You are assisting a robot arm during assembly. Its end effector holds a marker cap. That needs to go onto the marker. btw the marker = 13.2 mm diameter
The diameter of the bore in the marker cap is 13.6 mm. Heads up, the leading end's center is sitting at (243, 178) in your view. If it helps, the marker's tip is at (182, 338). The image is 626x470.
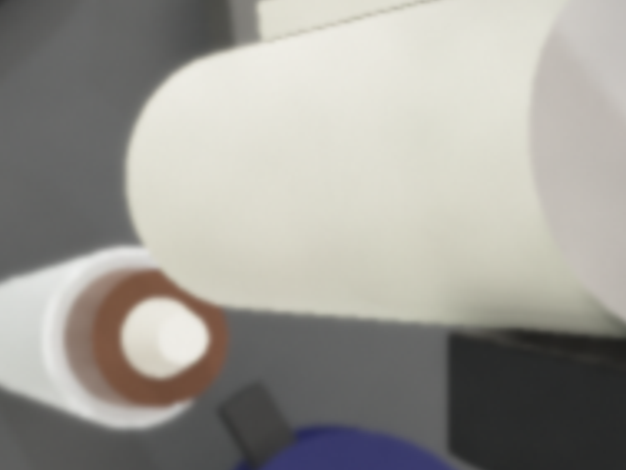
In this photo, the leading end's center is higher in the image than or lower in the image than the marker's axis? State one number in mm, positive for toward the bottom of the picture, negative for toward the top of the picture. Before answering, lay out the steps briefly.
Leading end at (243, 178), marker at (182, 338)
Gap along the axis ≈ 23.4 mm
Pushed straight on, it lands at (179, 204)
Its miss has a component of 134.1 px toward the top of the picture
Scale that way ≈ 12.57 px/mm
Offset = 134.1 / 12.57 = 10.7 mm
Answer: -10.7
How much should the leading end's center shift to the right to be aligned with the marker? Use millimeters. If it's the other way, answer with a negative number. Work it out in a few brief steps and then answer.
Leading end at (243, 178), marker at (182, 338)
Gap along the axis ≈ 23.4 mm
Pushed straight on, it lands at (179, 204)
Its miss has a component of 4.2 px to the left
Scale that way ≈ 12.25 px/mm
Offset = 4.2 / 12.25 = 0.3 mm
Answer: 0.3
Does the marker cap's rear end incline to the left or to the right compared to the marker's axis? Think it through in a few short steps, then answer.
Leading end at (243, 178)
30 mm back along its center line: (490, 157)
If it were straight, that would be at (377, 127)
The difference has a component of 116.4 px to the right
At about 18.78 px/mm, that's 116.4 / 18.78 = 6.2 mm
Its rear end leans asin(6.2 / 30) = 12° that way, so its leading end points to the left
Answer: Right
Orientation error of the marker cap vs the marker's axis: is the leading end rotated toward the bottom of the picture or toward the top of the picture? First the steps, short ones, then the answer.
Leading end at (243, 178)
30 mm back along its center line: (490, 157)
If it were straight, that would be at (377, 127)
The difference has a component of 26.0 px toward the bottom of the picture
At about 19.67 px/mm, that's 26.0 / 19.67 = 1.3 mm
Its rear end leans asin(1.3 / 30) = 2° that way, so its leading end points toward the top of the picture
Answer: Up
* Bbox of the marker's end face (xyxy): [158, 313, 206, 363]
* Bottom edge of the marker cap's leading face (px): (241, 307)
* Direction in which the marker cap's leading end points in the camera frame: [-0.41, 0.11, 0.90]
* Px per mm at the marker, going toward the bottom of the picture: 12.7
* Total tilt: 12°
